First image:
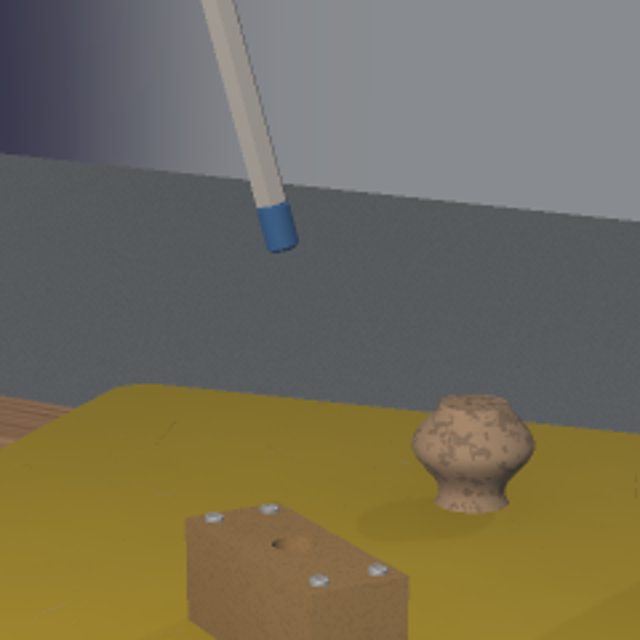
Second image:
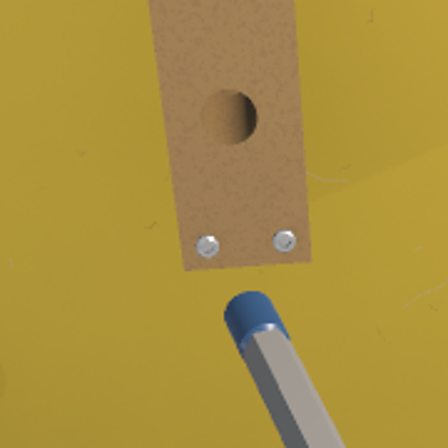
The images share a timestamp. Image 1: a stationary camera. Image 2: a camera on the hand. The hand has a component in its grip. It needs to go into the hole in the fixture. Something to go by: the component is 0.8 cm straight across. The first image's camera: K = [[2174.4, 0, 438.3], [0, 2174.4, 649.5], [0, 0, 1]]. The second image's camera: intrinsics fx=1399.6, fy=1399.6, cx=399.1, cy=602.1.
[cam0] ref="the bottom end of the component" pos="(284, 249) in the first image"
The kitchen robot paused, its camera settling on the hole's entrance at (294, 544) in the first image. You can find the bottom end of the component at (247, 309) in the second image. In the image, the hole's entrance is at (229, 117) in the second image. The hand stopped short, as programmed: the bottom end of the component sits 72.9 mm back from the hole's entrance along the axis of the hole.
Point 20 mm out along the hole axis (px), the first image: (293, 466)
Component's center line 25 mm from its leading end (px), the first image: (256, 145)
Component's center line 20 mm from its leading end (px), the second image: (283, 382)
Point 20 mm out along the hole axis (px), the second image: (231, 158)
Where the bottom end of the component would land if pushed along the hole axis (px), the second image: (235, 130)
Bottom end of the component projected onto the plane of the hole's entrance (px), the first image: (285, 541)
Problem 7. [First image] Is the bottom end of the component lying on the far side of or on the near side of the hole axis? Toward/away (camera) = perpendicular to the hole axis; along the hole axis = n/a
Far side
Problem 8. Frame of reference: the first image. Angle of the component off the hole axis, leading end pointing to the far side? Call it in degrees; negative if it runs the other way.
1
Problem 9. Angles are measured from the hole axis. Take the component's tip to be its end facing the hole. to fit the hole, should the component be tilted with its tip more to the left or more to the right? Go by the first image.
left
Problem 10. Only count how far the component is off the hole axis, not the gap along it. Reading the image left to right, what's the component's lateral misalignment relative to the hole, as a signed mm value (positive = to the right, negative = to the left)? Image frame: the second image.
+1.0 mm
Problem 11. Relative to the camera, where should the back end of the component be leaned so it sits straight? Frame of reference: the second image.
Toward the camera
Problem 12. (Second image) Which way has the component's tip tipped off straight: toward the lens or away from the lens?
Toward the lens, by 6°.
